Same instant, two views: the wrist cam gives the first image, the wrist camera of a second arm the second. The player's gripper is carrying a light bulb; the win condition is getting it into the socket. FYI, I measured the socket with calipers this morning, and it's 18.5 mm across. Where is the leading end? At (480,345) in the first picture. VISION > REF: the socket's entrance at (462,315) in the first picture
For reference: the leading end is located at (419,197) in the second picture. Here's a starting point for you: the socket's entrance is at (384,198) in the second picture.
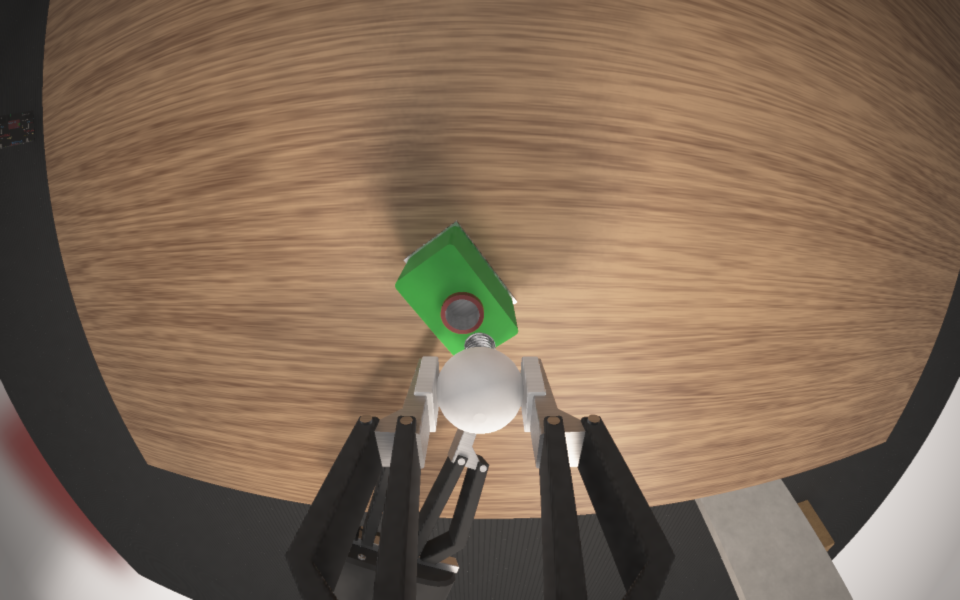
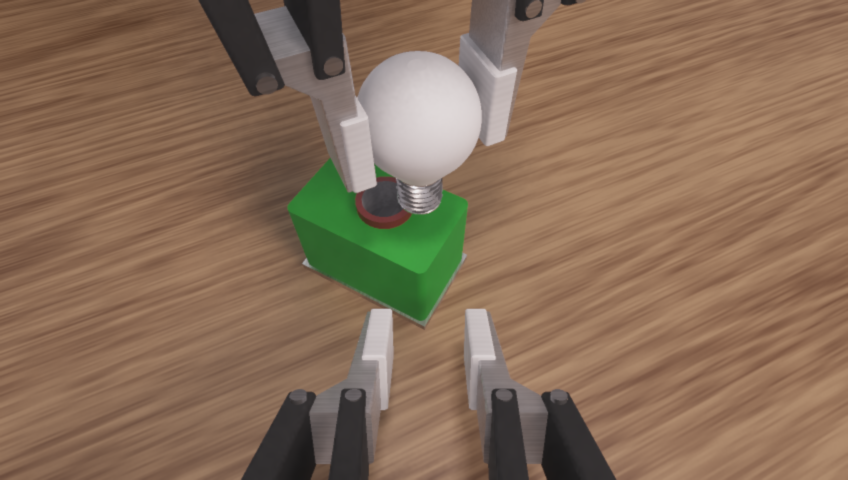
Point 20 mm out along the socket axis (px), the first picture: (460,332)
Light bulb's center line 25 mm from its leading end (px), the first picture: (480,372)
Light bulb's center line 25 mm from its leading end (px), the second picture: (418,151)
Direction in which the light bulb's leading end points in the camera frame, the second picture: [0.00, 0.56, 0.83]
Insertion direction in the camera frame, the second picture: [0.00, 0.56, 0.83]
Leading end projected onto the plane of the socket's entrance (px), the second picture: (420,214)
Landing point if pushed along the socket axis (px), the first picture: (480,336)

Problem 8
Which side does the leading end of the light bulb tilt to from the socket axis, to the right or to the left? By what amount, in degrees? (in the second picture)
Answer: 0.0°

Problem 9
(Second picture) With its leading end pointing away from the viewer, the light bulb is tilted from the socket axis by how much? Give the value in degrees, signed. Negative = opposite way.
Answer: 0.0

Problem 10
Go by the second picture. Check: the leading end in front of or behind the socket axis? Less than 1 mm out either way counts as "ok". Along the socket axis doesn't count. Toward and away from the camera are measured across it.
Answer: In front

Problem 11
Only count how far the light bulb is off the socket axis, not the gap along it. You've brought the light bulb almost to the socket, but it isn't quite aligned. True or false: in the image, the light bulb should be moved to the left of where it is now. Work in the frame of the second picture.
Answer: True

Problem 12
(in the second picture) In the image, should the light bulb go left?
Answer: Yes
